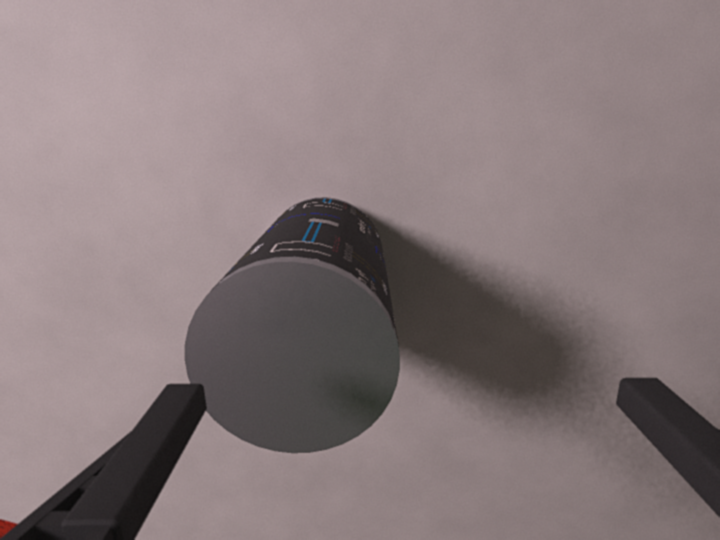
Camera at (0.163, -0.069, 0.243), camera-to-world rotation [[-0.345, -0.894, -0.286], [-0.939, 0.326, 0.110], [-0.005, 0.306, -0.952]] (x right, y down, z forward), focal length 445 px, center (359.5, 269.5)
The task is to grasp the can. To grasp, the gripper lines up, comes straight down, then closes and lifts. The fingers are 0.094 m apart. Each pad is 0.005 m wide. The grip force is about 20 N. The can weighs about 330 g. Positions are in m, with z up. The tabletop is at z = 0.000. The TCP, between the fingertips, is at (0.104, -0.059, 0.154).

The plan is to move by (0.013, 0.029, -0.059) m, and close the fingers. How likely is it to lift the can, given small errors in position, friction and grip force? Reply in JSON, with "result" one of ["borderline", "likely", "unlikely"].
{"result": "borderline"}

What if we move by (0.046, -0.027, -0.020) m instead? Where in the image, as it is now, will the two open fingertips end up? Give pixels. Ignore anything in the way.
(252, 154) and (652, 147)
